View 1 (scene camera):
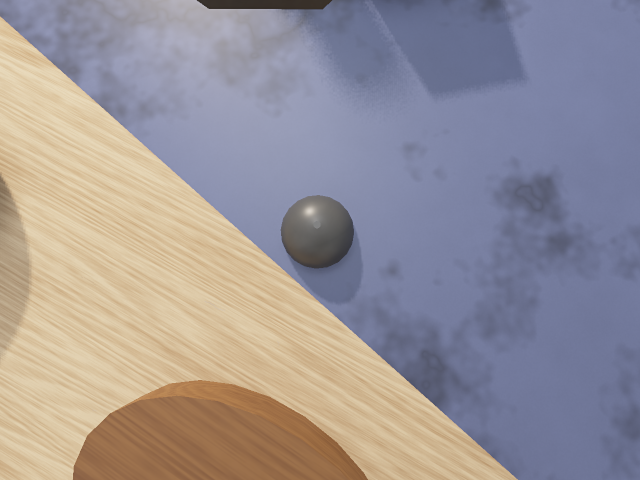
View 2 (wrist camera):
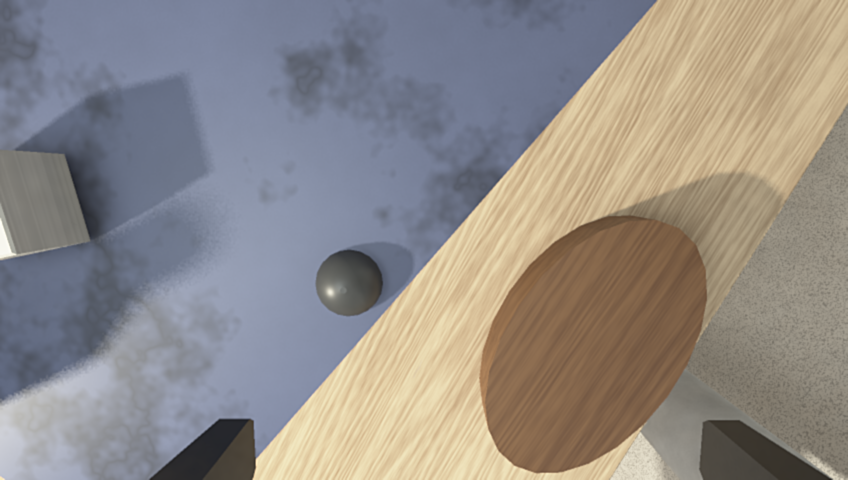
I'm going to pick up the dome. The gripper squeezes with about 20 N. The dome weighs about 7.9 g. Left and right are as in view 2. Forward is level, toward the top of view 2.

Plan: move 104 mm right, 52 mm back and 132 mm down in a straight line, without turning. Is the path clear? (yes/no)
no
